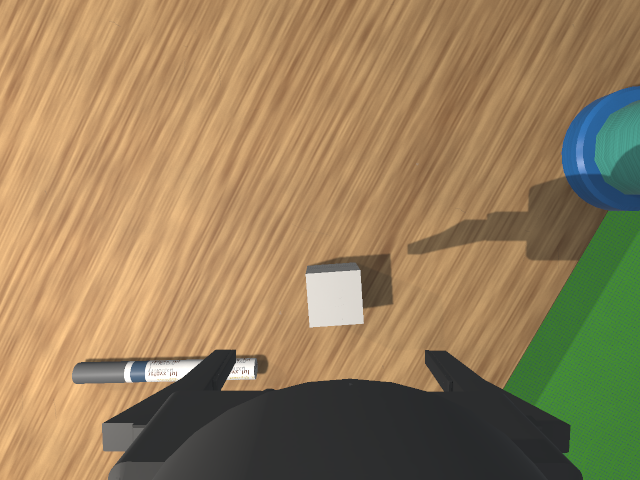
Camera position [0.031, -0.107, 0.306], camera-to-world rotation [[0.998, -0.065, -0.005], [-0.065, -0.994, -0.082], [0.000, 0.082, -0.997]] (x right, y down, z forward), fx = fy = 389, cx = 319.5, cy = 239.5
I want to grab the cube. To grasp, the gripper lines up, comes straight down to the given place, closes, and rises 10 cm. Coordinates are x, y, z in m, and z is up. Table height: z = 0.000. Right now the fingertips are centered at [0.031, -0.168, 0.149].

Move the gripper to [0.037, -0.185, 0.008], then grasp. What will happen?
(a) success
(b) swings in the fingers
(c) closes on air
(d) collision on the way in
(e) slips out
a

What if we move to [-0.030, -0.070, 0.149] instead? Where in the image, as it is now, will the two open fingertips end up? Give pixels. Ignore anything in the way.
[60, 123] and [259, 124]

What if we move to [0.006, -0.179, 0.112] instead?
[205, 352] and [358, 352]
